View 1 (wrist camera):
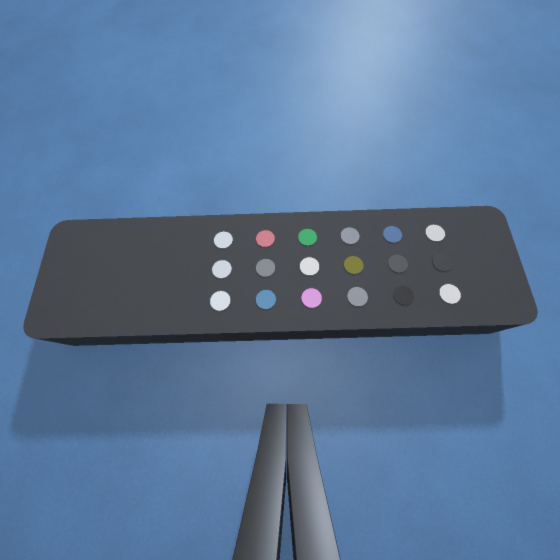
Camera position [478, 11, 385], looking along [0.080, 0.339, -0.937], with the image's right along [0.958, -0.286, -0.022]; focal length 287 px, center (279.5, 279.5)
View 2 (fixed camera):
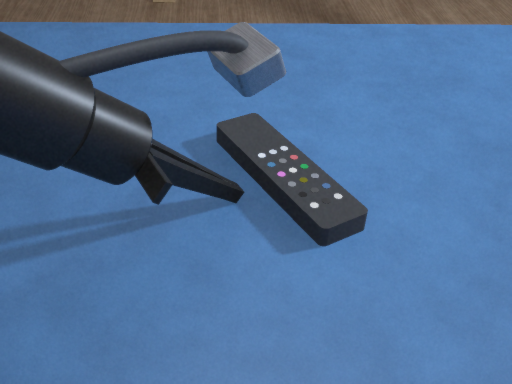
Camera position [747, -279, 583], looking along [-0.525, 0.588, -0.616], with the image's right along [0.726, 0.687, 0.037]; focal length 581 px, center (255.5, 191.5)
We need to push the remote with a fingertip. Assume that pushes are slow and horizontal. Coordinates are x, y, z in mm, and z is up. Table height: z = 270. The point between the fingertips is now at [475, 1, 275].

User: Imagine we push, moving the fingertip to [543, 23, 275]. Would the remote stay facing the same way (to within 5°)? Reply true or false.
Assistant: false

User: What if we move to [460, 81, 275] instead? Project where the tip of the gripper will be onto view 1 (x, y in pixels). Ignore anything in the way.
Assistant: [199, 233]
